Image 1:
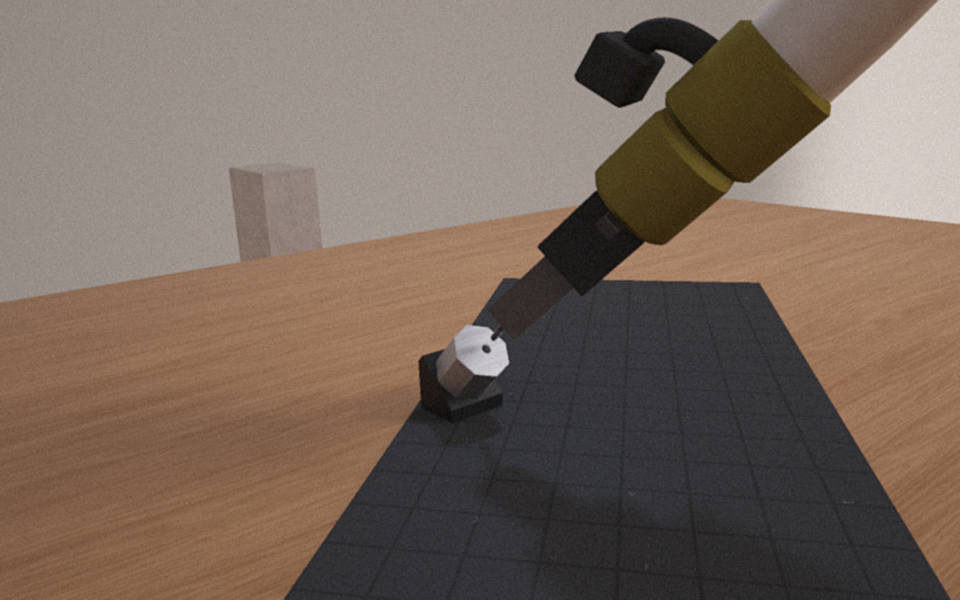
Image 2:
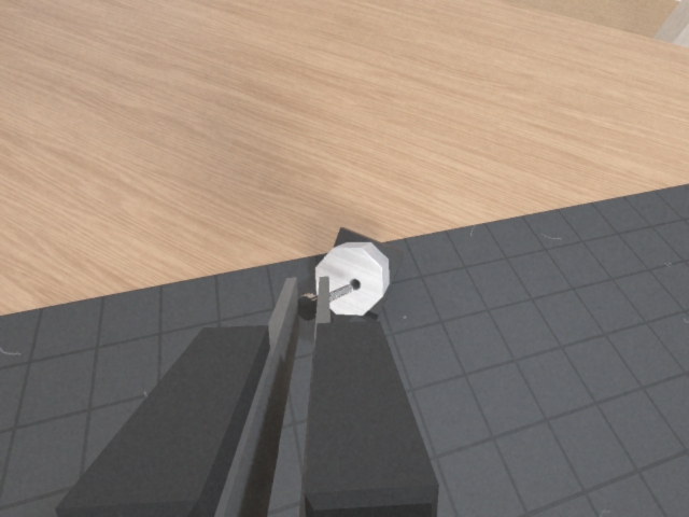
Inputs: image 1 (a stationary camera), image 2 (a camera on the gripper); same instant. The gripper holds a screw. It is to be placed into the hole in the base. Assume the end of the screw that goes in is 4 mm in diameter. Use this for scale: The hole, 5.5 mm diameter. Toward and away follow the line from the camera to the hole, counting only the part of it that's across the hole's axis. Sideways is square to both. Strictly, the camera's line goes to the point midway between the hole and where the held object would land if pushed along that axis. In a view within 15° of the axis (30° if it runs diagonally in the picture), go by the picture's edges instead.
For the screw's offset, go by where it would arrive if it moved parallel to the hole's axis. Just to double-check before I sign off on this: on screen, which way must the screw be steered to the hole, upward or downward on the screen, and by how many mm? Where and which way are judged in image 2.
Downward, 0.8 mm
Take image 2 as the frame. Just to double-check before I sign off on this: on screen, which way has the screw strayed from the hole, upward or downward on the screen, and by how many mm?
Upward, 0.8 mm
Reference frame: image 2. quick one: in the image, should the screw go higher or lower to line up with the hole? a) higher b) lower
b
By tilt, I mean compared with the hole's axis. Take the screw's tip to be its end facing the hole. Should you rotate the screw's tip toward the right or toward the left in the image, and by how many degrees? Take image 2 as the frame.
Toward the left, 17°
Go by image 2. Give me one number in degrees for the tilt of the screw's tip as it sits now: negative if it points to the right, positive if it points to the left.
-17°
